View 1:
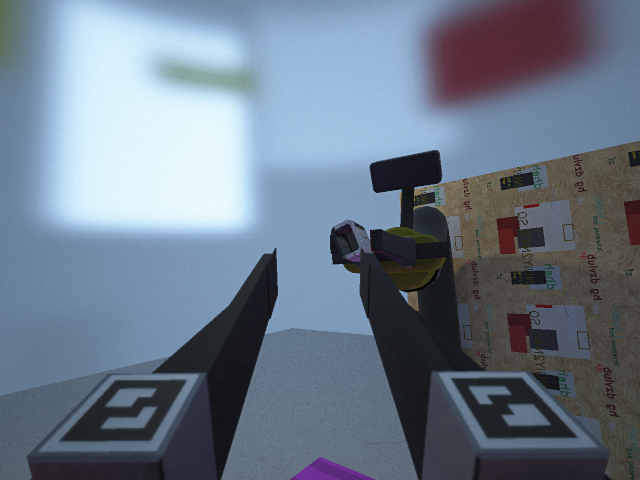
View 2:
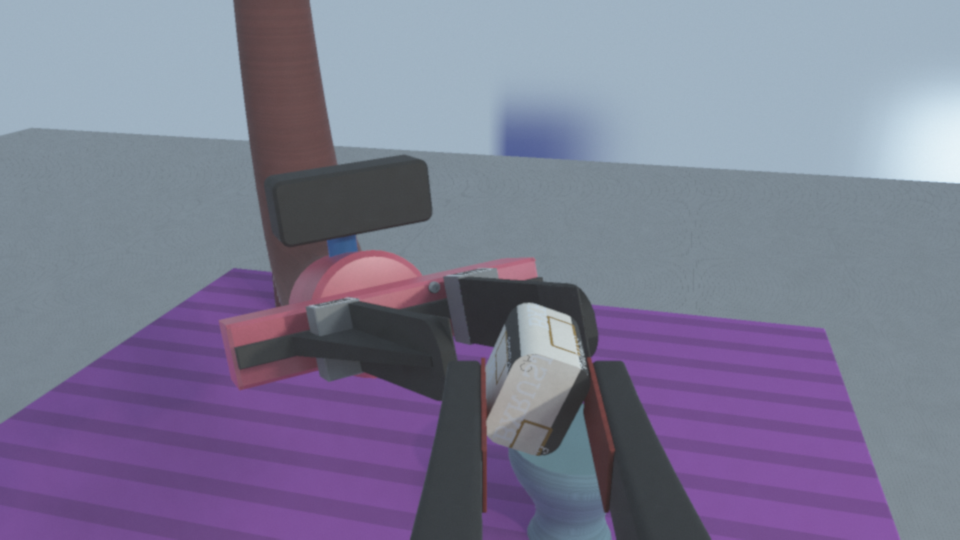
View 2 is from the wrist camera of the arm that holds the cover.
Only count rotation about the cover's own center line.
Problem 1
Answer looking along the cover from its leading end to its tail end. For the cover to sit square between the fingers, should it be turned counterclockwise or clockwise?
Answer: clockwise
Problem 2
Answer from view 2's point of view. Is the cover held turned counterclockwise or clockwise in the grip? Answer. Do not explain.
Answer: clockwise
